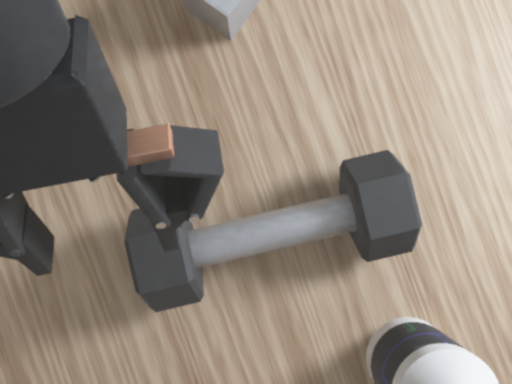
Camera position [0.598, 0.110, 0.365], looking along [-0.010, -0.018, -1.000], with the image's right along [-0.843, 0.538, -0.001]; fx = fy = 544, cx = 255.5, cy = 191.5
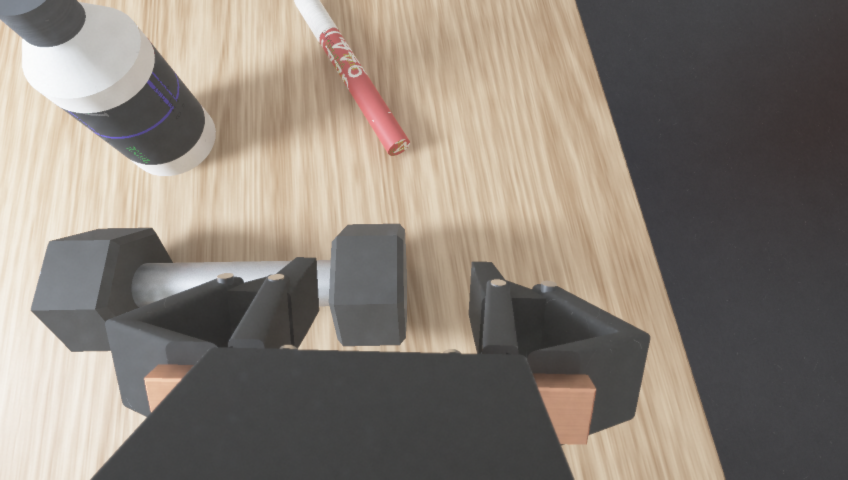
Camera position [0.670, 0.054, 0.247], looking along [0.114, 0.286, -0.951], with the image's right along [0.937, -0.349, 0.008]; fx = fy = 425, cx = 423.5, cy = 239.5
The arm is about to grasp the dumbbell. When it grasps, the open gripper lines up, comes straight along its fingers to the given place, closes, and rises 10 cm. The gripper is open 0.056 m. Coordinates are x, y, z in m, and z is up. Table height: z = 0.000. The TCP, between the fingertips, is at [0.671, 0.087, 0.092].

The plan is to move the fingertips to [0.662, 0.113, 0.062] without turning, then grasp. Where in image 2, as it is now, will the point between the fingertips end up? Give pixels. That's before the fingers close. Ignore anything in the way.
[358, 255]

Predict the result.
It slips out as the fingers close.

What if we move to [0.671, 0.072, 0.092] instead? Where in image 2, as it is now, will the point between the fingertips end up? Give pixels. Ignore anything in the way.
[408, 327]

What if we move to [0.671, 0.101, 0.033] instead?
[392, 286]
